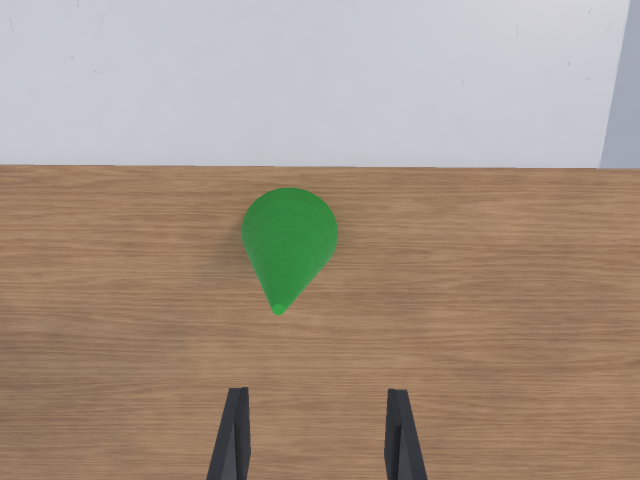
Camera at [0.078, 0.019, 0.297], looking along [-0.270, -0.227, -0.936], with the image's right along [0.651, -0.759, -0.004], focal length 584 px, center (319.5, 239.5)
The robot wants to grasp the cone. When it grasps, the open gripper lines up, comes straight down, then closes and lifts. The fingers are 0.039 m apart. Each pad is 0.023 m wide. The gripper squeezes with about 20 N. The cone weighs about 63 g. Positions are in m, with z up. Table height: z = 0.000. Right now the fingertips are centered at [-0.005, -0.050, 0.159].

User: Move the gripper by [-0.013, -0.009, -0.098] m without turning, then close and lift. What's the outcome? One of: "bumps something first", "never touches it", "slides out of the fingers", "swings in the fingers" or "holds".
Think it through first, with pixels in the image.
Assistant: Open fingertips: [273, 311] and [359, 312]
Their height above the table: 0.061 m
Way in: a finger hits the cone at [269, 303].
Answer: bumps something first

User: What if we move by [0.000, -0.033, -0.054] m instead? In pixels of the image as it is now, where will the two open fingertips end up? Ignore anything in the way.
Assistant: [333, 377] and [434, 378]

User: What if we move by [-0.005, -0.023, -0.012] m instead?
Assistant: [301, 444] and [424, 445]
